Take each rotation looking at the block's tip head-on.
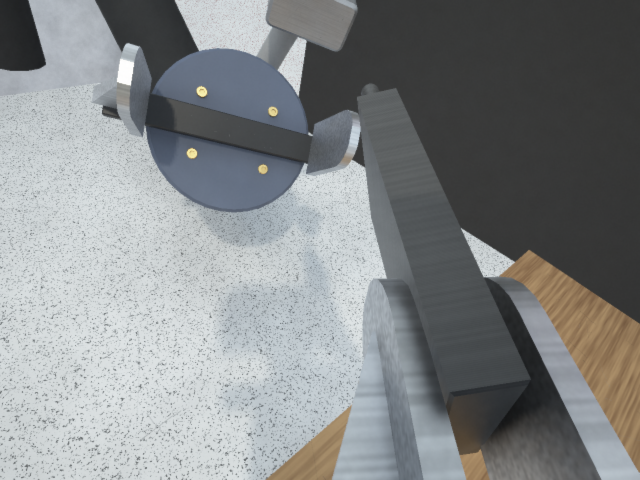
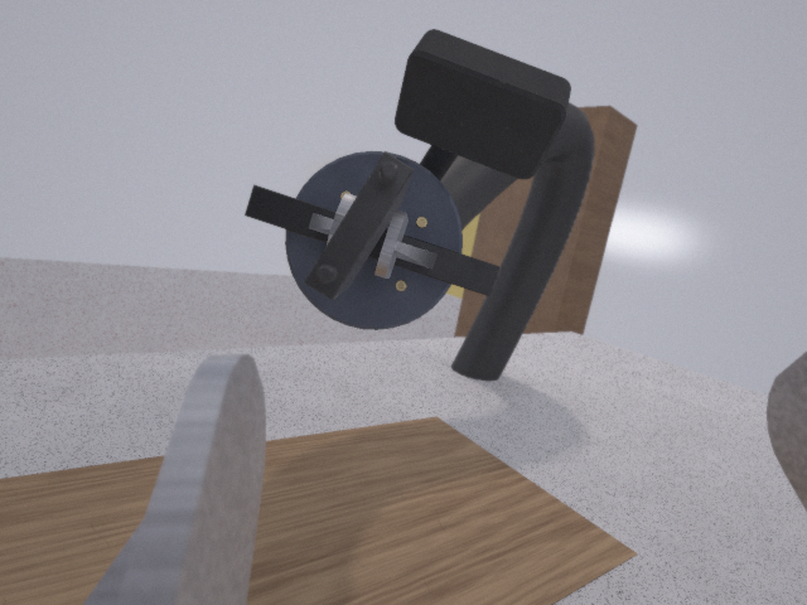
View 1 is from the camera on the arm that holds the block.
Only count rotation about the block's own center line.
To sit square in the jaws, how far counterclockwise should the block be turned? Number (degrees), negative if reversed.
14

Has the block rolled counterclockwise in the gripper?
no
